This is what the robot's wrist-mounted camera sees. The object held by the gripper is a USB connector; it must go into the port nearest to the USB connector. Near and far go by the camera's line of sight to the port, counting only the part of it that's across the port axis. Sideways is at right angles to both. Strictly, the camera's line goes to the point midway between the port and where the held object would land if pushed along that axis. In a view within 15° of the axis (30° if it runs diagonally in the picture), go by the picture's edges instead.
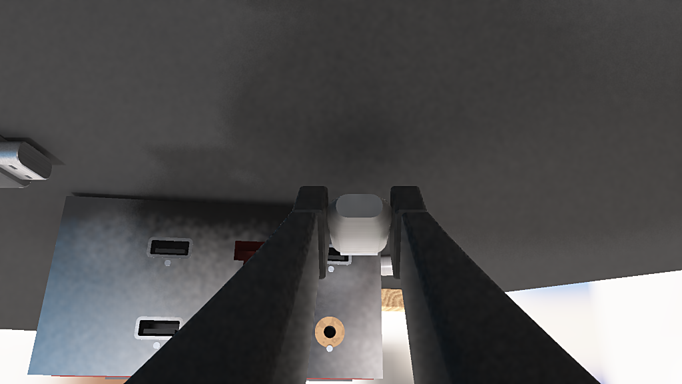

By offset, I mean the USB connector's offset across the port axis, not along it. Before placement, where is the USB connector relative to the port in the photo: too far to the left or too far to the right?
It's too far to the right.
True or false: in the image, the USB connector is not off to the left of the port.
True
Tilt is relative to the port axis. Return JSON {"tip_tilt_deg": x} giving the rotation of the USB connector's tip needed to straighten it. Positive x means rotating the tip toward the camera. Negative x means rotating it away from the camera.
{"tip_tilt_deg": 5.0}
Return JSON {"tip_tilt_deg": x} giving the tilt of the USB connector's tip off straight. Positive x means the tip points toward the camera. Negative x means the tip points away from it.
{"tip_tilt_deg": -5.0}
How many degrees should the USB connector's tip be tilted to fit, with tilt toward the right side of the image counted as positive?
-8.0°
